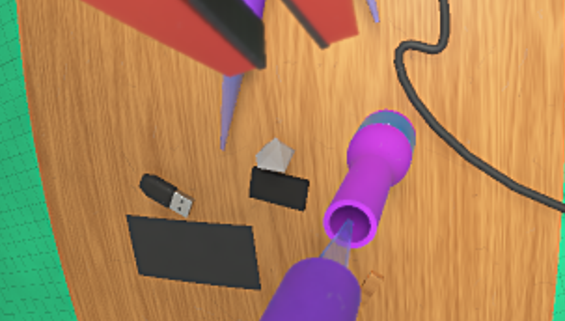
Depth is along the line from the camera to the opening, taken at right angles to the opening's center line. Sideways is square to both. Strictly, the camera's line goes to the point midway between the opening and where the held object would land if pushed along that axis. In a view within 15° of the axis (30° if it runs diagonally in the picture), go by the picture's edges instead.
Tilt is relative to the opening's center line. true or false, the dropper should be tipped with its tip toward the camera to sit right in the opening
true
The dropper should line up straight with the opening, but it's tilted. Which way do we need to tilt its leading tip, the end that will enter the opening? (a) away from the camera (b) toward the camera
b
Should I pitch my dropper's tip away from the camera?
No.
